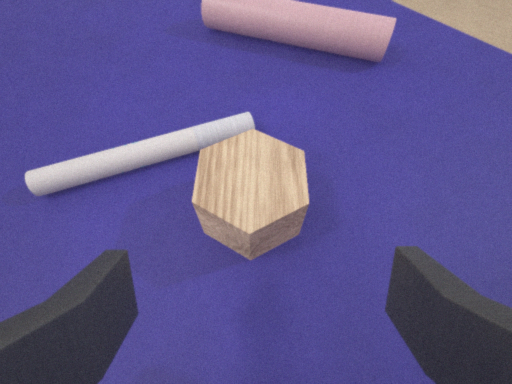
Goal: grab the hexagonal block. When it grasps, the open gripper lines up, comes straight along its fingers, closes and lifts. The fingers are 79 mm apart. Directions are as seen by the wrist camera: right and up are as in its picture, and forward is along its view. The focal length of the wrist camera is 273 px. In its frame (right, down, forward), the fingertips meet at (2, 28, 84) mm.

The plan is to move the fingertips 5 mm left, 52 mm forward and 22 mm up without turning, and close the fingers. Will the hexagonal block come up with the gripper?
Yes.

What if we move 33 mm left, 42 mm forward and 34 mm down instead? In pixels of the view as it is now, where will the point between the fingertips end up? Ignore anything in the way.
(189, 325)

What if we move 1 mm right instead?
(265, 281)

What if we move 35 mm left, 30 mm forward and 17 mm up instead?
(175, 218)

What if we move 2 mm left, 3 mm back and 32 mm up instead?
(254, 178)
